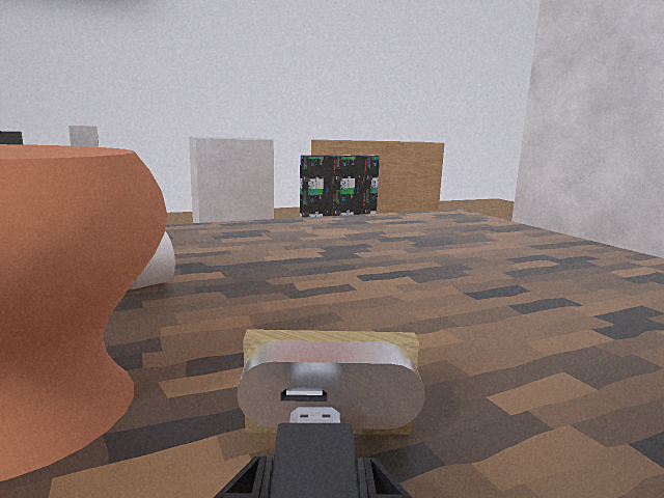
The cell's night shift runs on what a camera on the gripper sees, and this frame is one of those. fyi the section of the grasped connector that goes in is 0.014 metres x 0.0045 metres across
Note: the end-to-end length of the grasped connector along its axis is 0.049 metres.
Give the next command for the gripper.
Move the grasped connector 3.6 mm to the left. Then push it straight in.
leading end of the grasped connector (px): (315, 413)
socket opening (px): (304, 394)
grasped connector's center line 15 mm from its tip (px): (314, 449)
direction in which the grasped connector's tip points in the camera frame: [-0.03, -0.28, 0.96]
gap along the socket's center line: 9.8 mm
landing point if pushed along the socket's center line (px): (315, 394)
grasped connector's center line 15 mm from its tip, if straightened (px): (314, 448)
